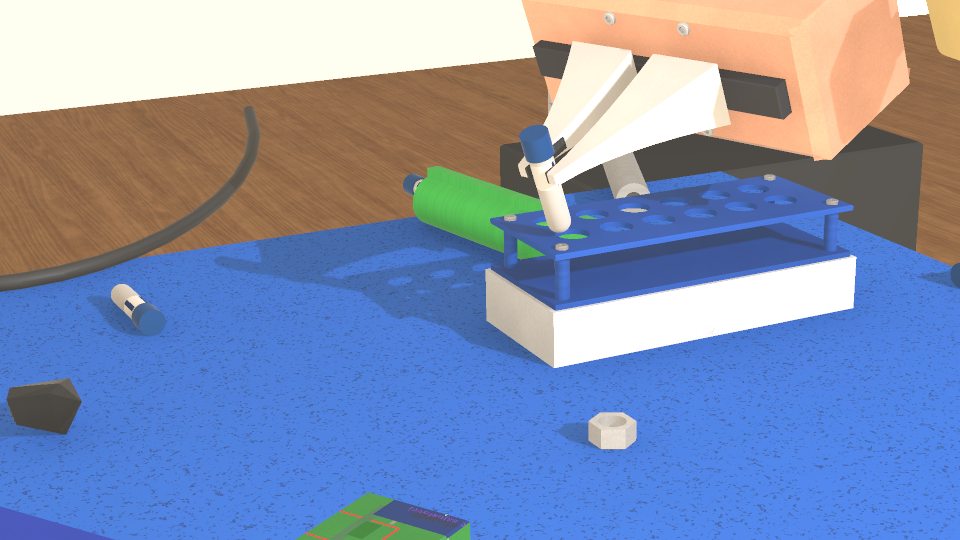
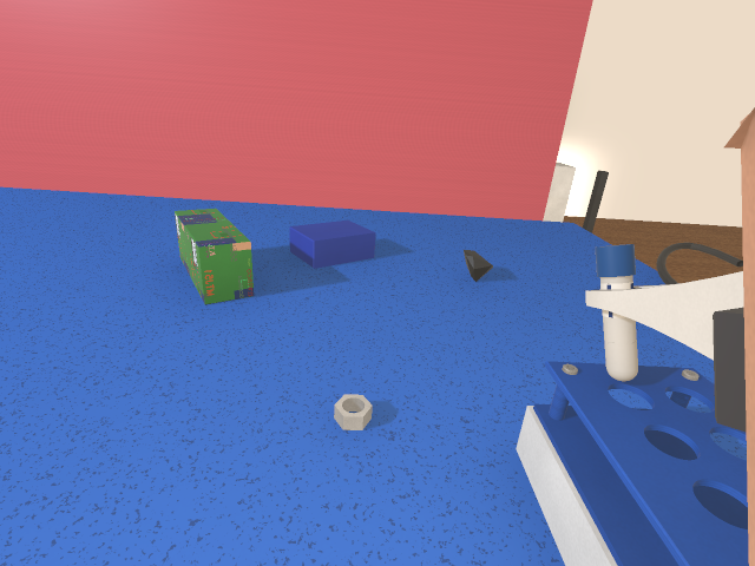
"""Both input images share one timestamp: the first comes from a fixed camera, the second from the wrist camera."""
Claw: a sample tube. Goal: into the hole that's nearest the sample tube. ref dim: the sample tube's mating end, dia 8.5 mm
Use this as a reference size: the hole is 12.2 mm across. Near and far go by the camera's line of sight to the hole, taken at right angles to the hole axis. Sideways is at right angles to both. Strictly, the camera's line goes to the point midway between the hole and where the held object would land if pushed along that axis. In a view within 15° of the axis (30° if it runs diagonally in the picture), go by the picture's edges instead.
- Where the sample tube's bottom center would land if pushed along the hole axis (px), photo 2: (620, 386)
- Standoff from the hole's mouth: 2.1 mm
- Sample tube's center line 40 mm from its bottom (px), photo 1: (534, 135)
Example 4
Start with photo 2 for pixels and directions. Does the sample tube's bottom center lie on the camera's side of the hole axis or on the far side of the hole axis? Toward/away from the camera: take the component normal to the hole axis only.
Far side
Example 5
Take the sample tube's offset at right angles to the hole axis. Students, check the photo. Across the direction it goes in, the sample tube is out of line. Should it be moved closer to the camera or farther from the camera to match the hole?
Closer
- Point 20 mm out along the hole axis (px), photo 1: (573, 179)
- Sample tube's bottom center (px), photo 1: (561, 230)
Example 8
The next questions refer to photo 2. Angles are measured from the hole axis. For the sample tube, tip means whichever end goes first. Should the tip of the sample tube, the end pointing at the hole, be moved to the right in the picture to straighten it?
No
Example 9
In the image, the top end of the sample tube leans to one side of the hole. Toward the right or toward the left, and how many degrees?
Toward the left, 19°
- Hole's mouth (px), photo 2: (630, 396)
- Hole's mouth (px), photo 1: (573, 233)
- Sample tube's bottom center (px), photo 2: (622, 380)
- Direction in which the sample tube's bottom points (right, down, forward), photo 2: [0.10, 0.99, 0.05]
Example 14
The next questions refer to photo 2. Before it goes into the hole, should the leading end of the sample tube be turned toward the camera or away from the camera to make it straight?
away
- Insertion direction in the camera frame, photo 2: [-0.06, 0.92, 0.39]
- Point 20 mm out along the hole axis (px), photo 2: (653, 337)
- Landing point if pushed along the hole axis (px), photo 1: (561, 236)
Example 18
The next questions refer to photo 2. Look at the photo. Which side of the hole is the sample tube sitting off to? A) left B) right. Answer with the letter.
A
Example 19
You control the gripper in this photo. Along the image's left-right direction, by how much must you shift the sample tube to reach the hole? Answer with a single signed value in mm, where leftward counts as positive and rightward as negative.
-3.3 mm
